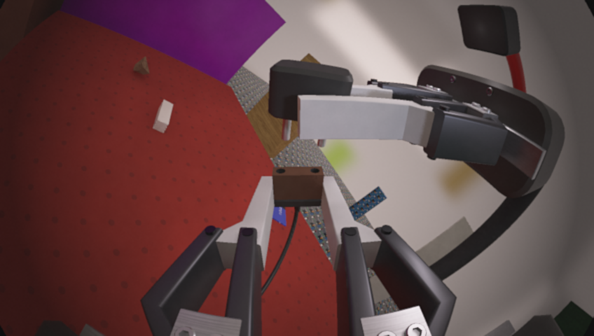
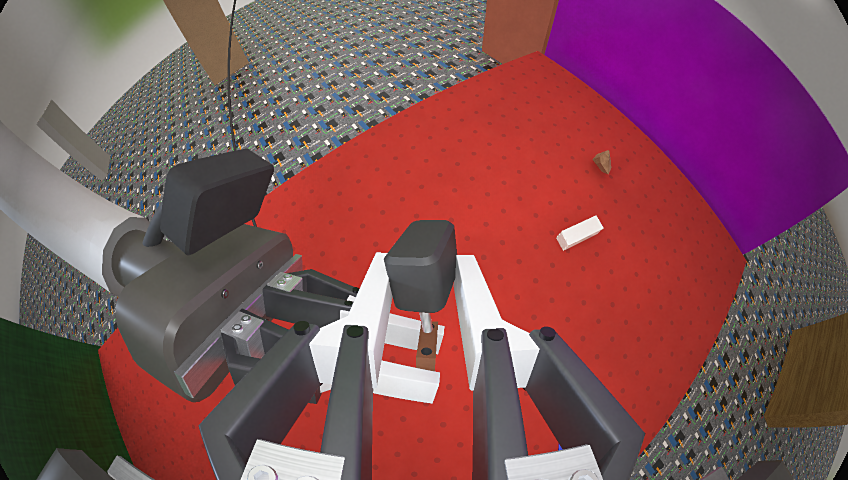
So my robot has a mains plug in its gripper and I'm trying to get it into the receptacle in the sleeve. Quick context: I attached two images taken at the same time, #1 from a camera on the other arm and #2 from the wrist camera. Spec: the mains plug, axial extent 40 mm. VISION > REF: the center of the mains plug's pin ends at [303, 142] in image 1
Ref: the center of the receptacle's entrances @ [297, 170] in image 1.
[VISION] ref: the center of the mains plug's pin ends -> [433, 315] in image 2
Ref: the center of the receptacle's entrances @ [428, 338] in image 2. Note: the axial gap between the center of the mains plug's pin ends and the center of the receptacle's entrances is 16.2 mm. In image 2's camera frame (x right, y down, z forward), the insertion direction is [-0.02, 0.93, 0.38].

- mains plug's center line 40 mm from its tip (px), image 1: [313, 66]
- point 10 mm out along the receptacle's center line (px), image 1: [298, 154]
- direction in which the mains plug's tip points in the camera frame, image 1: [-0.09, 0.76, 0.64]
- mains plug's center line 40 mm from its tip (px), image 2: [420, 237]
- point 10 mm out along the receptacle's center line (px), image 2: [428, 322]
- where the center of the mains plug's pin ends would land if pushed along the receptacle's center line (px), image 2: [432, 342]
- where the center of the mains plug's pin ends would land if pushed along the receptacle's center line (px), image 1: [302, 168]
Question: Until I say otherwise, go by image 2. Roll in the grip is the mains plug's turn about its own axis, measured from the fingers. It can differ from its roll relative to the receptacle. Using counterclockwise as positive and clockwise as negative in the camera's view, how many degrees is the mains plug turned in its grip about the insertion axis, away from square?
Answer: -16°
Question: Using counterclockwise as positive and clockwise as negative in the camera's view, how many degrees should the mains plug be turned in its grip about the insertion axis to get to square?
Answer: +16°
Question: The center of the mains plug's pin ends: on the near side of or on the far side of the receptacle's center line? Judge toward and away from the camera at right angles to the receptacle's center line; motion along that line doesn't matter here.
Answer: near side
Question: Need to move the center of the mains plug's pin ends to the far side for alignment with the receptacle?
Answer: yes
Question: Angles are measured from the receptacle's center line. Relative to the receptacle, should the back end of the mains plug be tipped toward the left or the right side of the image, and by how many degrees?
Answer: Toward the right side, 9 degrees
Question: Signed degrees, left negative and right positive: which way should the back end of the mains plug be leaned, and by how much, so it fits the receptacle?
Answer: +9°
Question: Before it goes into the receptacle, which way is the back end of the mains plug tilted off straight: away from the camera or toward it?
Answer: The back end is tilted 4° toward the camera.
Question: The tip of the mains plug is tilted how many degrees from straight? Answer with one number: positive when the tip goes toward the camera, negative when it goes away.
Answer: -4°
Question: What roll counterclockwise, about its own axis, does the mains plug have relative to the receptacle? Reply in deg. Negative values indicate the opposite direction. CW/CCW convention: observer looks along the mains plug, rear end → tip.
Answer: -12
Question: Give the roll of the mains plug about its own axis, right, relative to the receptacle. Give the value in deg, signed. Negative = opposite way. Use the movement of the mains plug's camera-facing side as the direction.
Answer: -12
